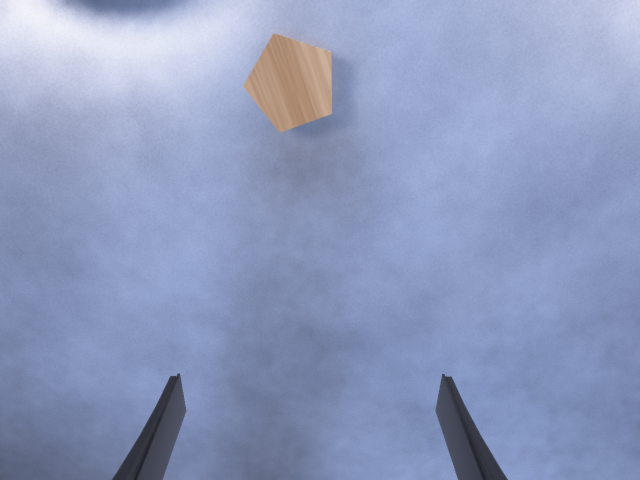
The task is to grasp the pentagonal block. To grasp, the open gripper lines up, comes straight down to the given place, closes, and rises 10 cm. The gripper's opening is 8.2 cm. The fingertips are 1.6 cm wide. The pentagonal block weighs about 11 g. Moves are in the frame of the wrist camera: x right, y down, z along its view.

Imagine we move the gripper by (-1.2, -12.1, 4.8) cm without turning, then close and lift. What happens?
It's held firmly, and lifts cleanly.
